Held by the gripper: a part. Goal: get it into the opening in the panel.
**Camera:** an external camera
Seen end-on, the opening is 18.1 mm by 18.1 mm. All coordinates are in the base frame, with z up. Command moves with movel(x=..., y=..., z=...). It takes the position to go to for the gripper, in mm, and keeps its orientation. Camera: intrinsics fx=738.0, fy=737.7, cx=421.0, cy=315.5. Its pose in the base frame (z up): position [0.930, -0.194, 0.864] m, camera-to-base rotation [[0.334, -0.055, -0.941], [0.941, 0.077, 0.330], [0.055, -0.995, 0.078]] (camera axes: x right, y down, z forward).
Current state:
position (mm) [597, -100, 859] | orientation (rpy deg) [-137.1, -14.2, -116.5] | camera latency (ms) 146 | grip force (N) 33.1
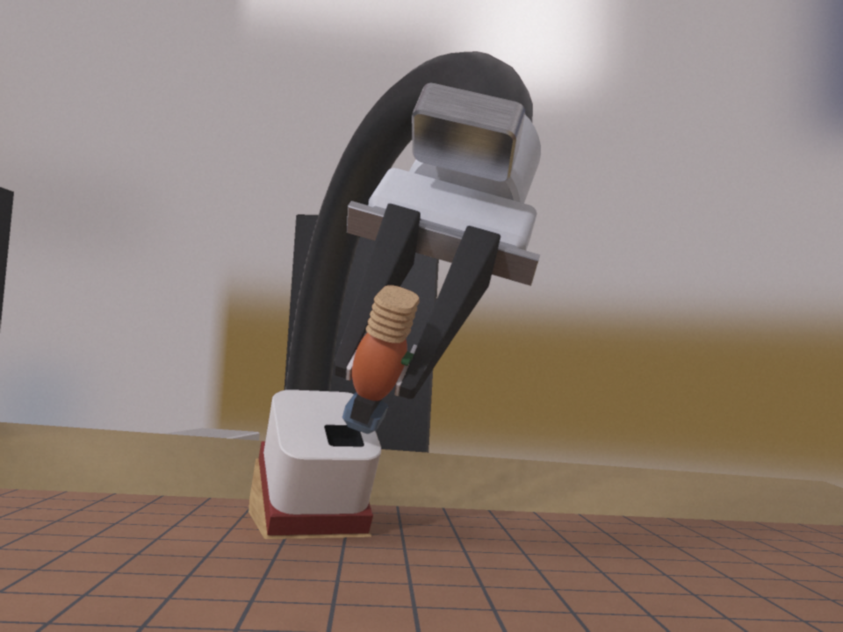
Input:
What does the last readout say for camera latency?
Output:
146 ms
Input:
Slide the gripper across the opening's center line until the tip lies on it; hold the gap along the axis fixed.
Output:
movel(x=594, y=-106, z=861)
